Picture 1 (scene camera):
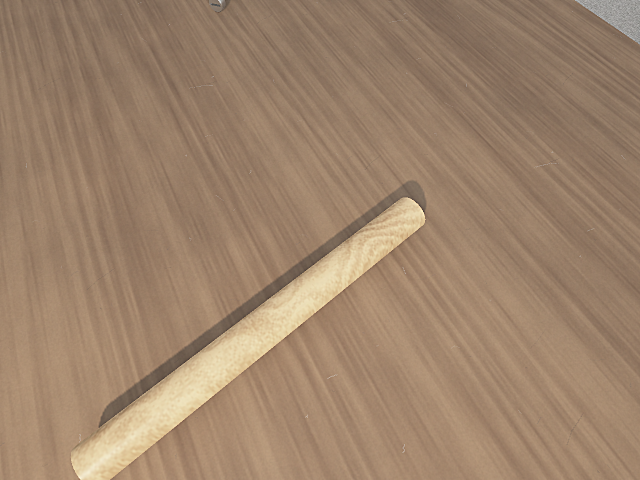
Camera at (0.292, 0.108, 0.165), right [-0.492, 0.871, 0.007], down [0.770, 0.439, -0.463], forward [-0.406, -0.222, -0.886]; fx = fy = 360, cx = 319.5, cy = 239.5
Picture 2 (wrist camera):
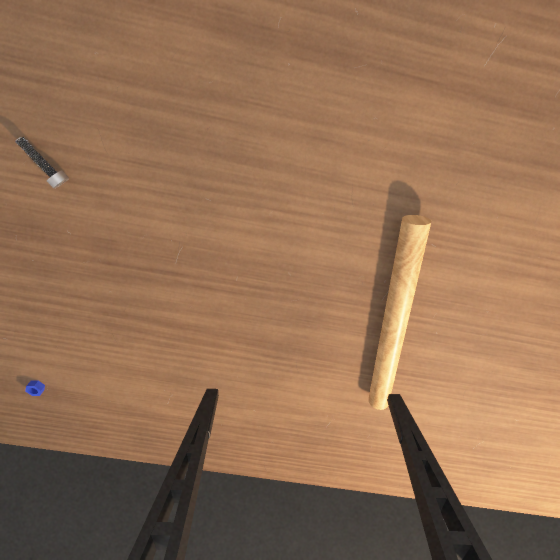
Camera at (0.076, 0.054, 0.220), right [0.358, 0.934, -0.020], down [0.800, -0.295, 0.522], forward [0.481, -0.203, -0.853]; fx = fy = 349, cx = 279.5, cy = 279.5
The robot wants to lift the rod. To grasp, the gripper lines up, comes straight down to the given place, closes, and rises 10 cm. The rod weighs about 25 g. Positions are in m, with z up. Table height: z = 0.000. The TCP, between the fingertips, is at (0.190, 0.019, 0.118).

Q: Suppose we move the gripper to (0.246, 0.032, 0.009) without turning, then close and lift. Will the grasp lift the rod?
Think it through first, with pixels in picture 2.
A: Open fingertips: (291, 321) and (385, 324)
Their height above the table: 0.009 m
Way in: a finger hits the rod at (394, 328).
Answer: No
